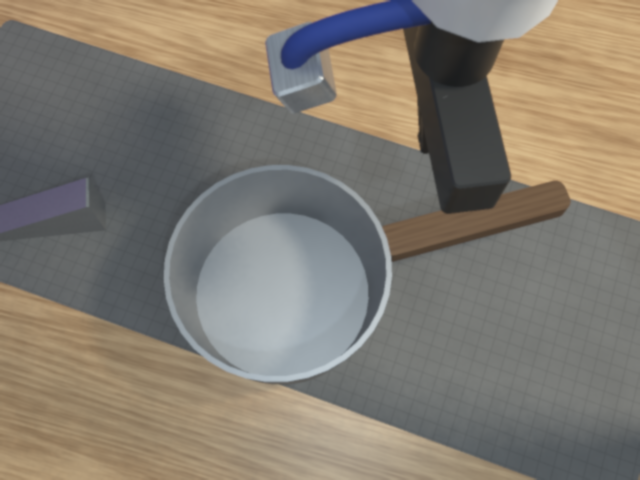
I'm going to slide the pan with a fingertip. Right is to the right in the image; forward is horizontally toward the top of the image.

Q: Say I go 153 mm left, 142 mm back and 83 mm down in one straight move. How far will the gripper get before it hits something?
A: About 184 mm
